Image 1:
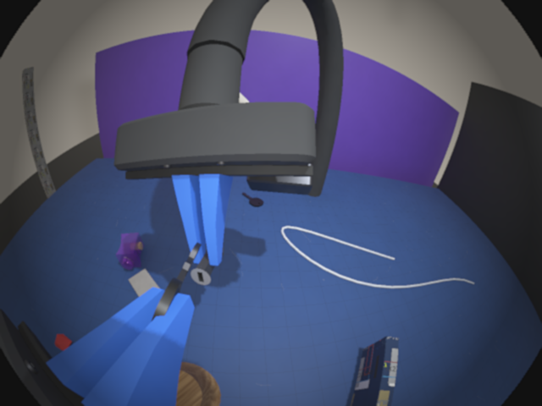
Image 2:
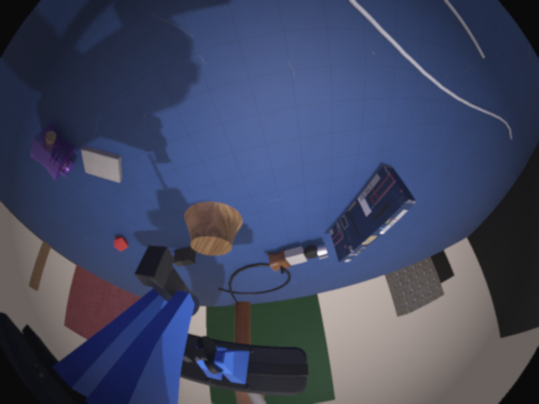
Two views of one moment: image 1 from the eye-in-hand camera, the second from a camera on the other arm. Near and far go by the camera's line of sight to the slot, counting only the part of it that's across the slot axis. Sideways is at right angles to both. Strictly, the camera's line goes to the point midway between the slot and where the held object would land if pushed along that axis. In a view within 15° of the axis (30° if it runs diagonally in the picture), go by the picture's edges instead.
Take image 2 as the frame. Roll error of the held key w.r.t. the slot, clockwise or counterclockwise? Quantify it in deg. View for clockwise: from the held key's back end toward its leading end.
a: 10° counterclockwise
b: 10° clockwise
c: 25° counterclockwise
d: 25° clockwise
d
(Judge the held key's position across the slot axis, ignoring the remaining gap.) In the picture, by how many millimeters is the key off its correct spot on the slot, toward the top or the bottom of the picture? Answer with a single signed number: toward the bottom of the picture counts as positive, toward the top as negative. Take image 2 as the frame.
+25 mm
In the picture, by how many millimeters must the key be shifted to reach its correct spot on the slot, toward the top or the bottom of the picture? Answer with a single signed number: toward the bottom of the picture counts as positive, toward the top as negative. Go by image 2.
-25 mm
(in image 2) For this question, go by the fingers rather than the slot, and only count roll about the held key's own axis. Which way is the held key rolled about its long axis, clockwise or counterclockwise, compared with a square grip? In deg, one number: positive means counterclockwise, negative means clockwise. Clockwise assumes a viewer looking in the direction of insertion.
-30
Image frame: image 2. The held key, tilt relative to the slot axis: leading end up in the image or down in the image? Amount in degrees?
Down, 10°
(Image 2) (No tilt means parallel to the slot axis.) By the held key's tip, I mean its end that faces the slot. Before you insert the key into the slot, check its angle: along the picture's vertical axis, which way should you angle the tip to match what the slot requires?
Up
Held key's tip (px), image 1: (198, 244)
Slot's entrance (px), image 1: (200, 277)
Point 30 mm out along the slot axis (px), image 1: (181, 312)
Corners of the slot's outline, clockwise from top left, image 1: (197, 271), (202, 272), (204, 282), (199, 281)
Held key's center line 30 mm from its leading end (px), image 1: (176, 287)
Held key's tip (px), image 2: (182, 354)
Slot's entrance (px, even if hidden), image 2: (187, 305)
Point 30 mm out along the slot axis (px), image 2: (205, 324)
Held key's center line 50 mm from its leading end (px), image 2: (214, 354)
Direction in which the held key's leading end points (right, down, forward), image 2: [-0.03, -0.70, -0.72]
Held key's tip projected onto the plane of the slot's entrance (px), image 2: (182, 354)
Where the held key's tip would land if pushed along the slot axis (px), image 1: (199, 243)
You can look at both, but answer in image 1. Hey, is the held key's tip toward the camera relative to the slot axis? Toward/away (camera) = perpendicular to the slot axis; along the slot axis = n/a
Yes
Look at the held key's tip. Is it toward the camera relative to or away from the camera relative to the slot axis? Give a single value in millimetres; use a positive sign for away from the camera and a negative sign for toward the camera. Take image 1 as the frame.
-23
